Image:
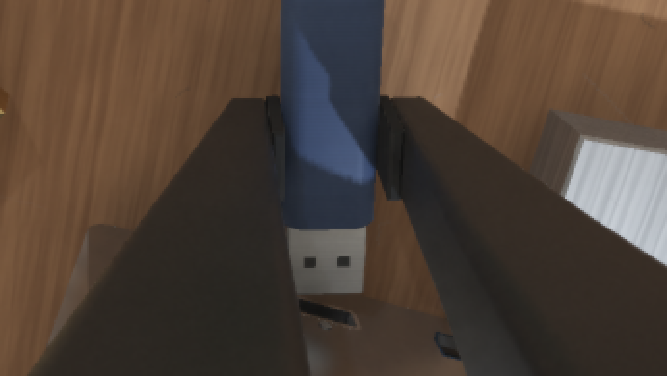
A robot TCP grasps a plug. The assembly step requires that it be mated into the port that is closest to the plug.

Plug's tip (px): (324, 287)
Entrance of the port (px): (318, 310)
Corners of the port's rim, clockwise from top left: (279, 293), (350, 312), (357, 327), (284, 308)
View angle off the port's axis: 68 deg
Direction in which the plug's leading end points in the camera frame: [-0.02, 0.91, 0.42]
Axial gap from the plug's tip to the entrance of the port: 0.43 cm
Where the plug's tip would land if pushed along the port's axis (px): (314, 310)
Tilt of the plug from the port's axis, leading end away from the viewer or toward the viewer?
Away
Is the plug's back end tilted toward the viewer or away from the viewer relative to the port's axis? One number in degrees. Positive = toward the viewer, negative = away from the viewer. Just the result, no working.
9
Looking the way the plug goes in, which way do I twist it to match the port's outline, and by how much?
Counterclockwise, 5°
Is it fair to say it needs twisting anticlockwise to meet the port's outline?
Yes
